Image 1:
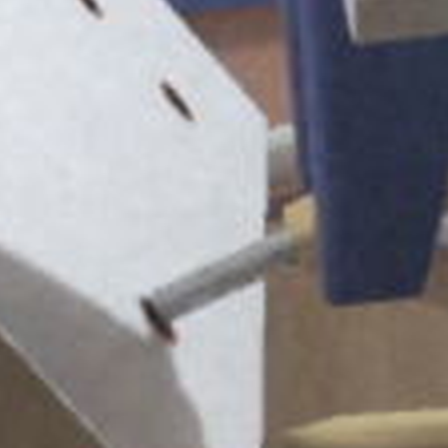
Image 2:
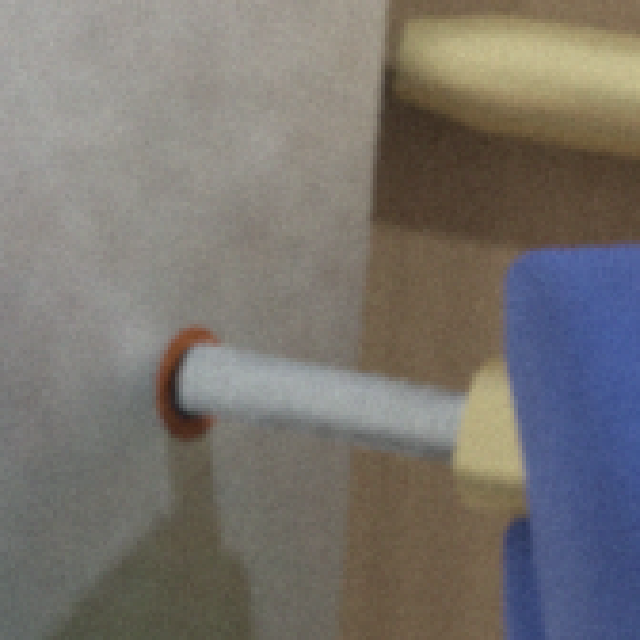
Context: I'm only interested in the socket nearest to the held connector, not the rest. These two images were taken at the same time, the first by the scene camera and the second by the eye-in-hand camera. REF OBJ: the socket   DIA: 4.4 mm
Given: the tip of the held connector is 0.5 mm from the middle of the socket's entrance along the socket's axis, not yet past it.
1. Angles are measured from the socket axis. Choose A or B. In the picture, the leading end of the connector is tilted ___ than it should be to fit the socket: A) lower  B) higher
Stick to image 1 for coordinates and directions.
B

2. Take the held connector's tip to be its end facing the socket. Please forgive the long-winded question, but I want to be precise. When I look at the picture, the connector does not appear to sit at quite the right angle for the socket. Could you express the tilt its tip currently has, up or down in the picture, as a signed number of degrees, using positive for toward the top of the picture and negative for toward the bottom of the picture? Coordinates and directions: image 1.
+12.4°
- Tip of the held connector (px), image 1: (155,309)
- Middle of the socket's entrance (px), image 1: (158,321)
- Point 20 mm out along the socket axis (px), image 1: (300,210)
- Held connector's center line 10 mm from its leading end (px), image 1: (235,271)
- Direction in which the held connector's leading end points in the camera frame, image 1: [-0.85, 0.37, 0.37]
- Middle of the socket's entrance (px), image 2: (191,383)
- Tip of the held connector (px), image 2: (186,376)
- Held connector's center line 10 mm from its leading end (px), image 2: (346,406)
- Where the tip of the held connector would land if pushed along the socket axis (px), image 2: (180,375)
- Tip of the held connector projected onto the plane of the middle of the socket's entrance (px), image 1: (151,311)
